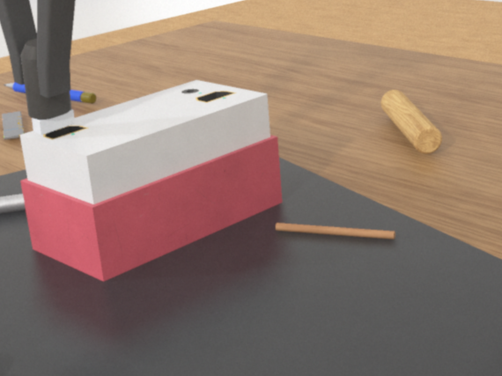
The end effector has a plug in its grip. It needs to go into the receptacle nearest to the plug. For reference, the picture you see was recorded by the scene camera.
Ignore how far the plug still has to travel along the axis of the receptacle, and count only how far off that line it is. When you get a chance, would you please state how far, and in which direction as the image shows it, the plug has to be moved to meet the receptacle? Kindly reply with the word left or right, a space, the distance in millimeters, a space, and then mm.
right 6 mm

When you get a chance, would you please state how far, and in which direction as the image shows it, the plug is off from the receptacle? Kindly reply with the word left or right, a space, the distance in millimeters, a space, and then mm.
left 6 mm

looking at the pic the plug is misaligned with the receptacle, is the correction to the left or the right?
to the right

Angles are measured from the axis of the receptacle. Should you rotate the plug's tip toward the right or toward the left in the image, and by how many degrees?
Toward the right, 3°

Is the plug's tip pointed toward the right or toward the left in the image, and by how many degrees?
Toward the left, 3°

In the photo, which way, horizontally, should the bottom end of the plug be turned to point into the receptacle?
Right

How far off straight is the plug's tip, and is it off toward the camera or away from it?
8°, away from the camera

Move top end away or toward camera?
away
